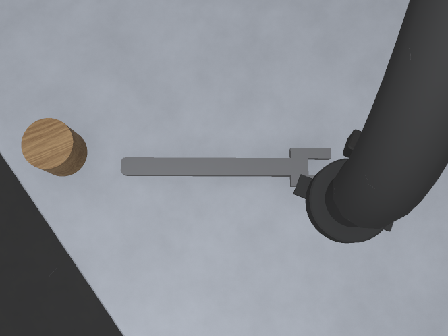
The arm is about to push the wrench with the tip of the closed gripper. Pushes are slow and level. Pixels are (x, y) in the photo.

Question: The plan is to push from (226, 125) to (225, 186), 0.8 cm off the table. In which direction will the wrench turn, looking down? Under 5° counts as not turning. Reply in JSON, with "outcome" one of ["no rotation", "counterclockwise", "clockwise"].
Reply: {"outcome": "counterclockwise"}
